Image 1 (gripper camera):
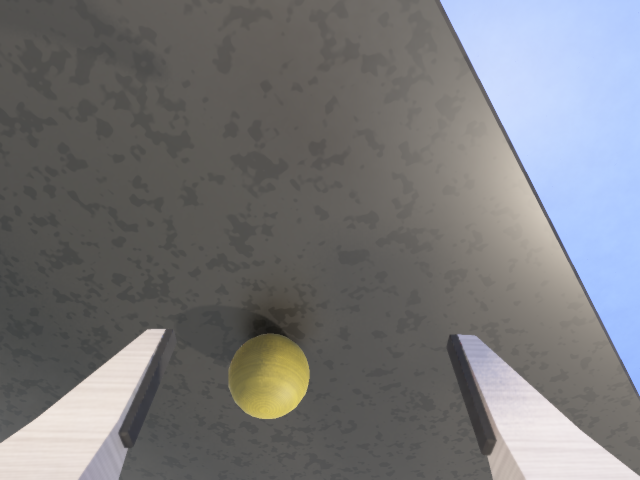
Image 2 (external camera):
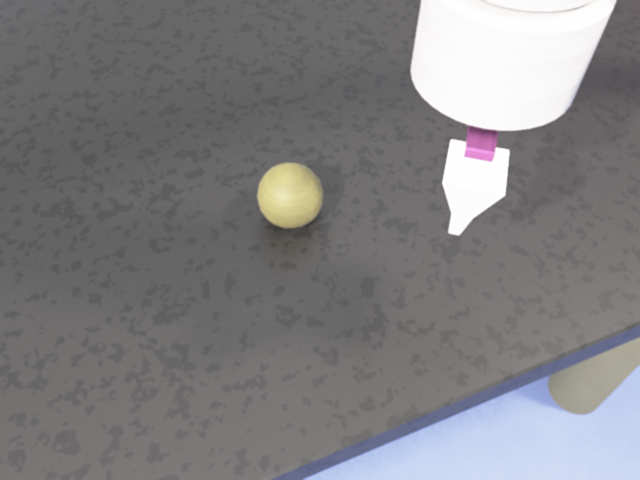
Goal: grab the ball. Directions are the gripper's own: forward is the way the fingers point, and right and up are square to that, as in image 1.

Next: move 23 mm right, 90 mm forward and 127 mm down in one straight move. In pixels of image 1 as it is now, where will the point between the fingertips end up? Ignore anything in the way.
[351, 379]

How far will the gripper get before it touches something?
About 114 mm

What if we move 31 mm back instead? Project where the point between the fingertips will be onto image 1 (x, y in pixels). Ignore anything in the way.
[308, 445]

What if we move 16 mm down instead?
[311, 375]

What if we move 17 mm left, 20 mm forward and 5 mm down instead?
[259, 304]

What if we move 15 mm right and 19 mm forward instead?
[361, 293]
